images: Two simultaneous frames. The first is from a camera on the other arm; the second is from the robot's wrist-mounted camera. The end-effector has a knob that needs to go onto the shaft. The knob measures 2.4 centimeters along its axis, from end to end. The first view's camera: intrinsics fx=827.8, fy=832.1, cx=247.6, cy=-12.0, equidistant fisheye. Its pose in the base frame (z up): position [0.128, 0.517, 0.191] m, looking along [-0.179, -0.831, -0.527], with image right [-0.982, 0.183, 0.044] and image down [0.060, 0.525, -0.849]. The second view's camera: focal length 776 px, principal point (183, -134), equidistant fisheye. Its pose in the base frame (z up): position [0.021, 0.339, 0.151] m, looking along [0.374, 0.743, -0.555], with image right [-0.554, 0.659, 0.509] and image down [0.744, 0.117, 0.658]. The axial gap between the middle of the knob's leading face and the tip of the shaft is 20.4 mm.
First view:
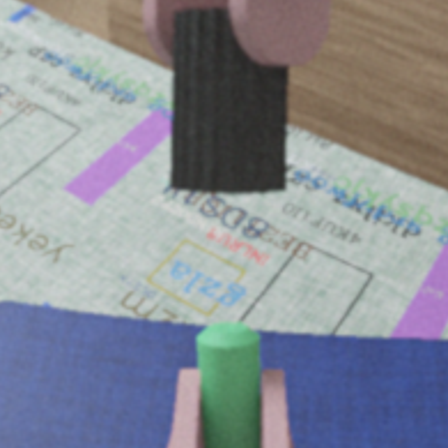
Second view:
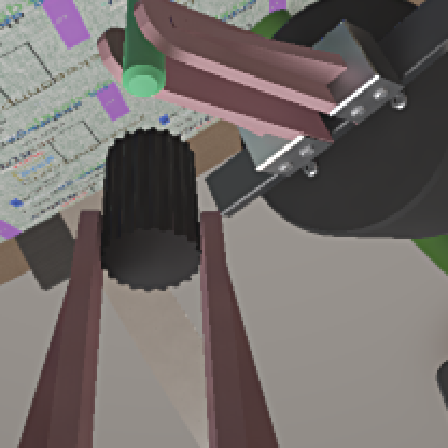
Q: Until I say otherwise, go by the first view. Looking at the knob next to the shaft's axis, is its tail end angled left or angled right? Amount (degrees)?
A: Right, 3°
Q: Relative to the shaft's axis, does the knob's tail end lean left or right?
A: Right
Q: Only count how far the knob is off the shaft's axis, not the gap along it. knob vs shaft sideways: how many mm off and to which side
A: 1 mm, right
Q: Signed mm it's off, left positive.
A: -1 mm
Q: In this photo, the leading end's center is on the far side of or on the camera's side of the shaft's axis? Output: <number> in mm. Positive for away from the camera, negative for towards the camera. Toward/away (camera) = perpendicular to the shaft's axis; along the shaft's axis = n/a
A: -2
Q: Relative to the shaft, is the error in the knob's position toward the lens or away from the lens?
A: Toward the lens
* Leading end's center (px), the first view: (227, 188)
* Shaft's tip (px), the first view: (228, 327)
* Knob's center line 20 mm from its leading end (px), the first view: (231, 42)
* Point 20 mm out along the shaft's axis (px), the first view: (222, 189)
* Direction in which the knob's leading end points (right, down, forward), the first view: [-0.02, 0.99, -0.13]
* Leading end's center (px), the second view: (150, 160)
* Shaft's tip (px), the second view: (143, 85)
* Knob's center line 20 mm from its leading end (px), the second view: (150, 242)
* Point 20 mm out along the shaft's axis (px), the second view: (141, 157)
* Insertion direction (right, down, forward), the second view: [-0.02, -0.41, 0.91]
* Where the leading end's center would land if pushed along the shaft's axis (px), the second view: (151, 87)
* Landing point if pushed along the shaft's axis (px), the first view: (233, 330)
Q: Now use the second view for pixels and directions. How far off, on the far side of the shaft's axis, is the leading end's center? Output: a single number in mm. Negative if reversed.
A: 0
